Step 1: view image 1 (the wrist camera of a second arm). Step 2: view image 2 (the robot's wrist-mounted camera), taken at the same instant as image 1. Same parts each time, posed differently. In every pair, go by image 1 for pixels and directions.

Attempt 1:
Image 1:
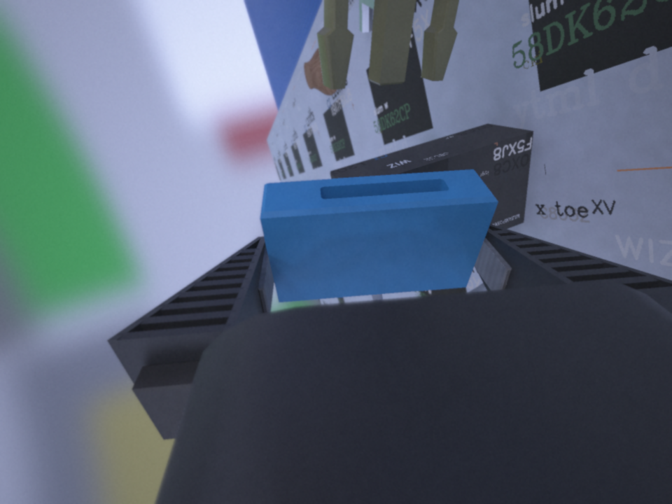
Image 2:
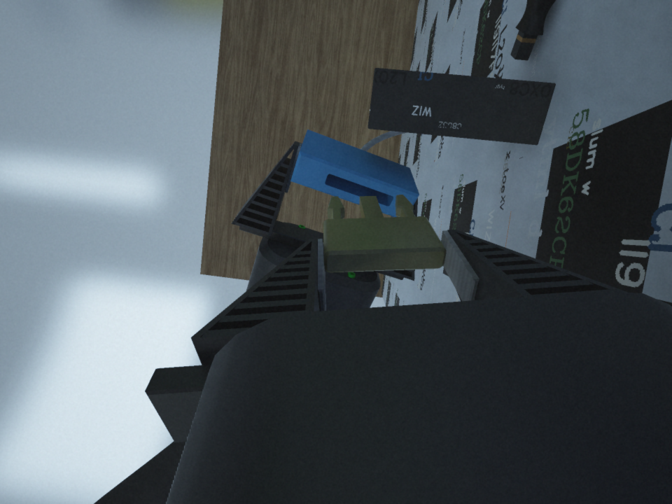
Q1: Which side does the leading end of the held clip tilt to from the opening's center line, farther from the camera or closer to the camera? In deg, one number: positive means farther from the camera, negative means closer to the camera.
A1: -5.5
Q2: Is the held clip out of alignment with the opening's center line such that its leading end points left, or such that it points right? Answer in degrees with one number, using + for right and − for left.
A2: -2.2
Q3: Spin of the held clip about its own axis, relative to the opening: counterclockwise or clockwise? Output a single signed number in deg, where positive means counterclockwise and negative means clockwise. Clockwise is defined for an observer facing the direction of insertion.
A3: 20.4
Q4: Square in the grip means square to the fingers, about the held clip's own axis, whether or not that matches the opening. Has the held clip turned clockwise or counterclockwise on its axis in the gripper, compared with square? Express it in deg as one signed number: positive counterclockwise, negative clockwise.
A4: -2.3
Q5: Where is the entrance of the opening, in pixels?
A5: (384, 188)
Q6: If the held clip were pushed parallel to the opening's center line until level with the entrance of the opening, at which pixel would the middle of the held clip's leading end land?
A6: (379, 174)
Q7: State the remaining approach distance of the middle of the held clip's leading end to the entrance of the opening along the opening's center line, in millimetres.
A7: 26 mm

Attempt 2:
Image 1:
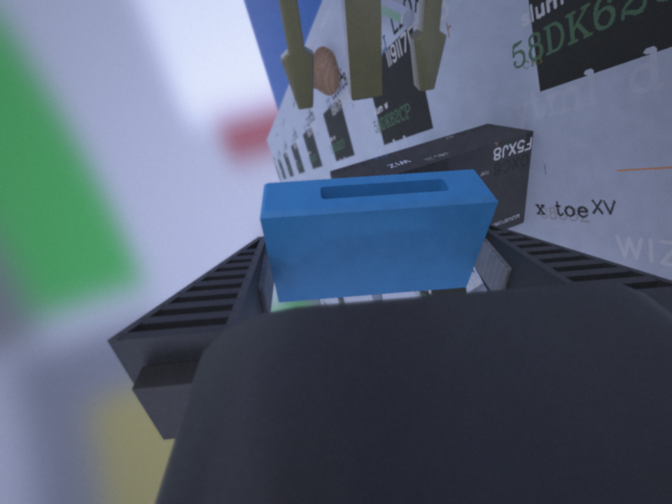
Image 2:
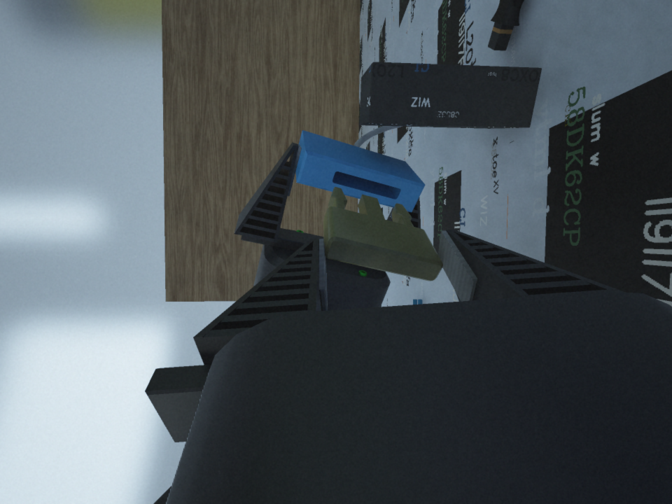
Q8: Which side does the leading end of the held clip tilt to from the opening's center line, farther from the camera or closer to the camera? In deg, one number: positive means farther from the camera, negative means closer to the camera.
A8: 0.7
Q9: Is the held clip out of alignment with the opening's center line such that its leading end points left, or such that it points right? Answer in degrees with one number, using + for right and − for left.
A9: 4.6
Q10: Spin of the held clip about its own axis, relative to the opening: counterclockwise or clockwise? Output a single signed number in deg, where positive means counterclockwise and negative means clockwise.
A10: 1.6
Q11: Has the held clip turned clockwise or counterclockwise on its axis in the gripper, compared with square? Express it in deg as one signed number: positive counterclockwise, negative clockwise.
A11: -19.5
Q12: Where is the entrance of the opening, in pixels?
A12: (384, 188)
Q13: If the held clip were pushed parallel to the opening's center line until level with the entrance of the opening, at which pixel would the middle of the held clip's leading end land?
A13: (361, 186)
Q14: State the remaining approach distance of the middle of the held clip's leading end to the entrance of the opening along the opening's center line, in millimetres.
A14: 25 mm

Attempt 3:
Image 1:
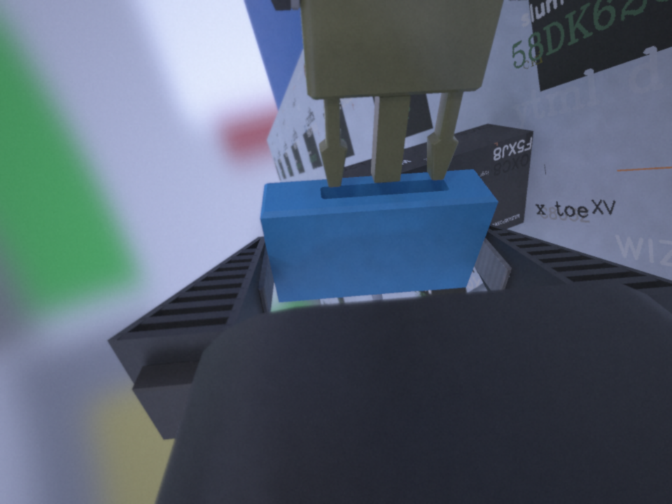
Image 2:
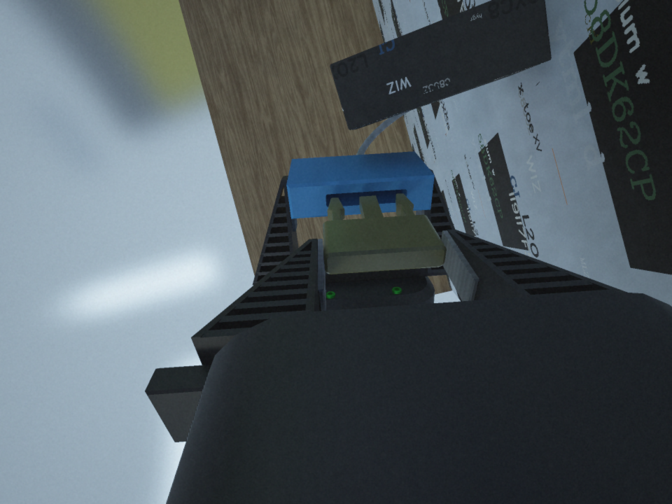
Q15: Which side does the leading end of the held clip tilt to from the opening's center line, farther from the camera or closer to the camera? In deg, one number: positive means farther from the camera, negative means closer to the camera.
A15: 0.0
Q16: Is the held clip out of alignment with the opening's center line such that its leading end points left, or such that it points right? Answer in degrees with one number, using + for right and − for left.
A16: 0.0
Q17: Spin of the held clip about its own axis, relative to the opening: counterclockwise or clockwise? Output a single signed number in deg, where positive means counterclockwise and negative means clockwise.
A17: 0.0
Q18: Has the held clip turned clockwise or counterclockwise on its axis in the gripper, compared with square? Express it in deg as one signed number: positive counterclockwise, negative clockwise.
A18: 0.0
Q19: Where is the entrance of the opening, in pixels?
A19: (384, 188)
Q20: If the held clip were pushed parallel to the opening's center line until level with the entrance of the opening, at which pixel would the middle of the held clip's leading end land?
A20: (384, 188)
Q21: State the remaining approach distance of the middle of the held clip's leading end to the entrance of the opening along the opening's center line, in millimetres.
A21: 3 mm

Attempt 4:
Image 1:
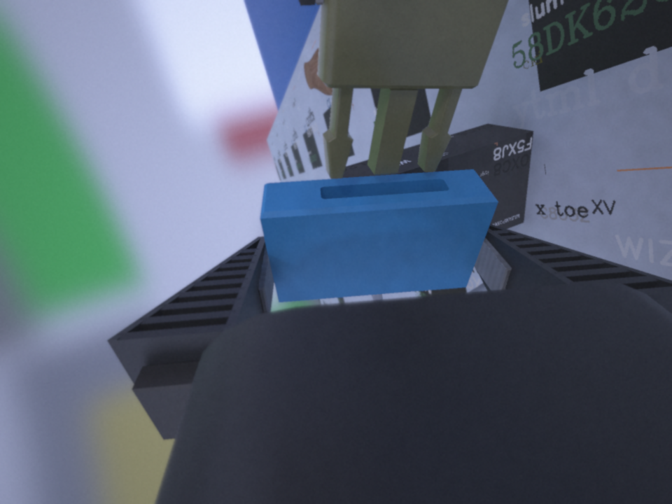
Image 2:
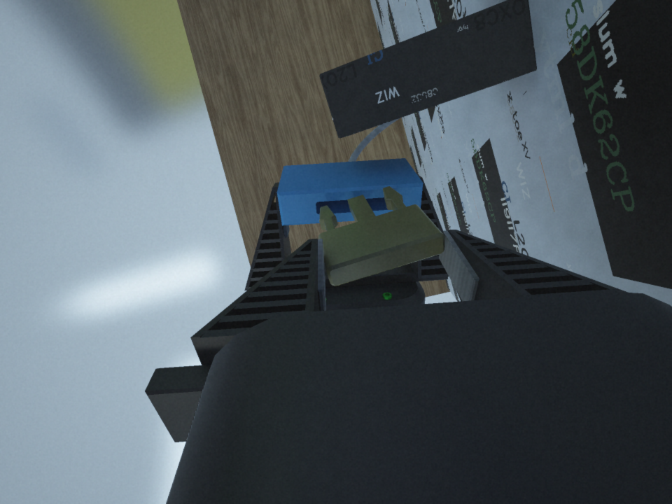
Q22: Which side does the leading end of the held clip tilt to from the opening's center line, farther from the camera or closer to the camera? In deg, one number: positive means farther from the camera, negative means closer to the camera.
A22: -1.4
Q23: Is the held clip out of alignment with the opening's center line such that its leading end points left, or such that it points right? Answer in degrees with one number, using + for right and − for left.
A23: -6.7
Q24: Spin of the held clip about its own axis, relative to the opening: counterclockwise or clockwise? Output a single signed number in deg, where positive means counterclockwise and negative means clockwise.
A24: 11.4
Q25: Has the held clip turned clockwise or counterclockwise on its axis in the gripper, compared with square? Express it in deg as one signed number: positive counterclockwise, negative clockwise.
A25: 11.4
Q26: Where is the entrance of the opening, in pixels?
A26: (384, 188)
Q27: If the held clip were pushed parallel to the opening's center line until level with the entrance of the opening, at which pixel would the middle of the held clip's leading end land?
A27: (381, 182)
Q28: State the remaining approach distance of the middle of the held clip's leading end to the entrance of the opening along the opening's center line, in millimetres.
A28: 4 mm
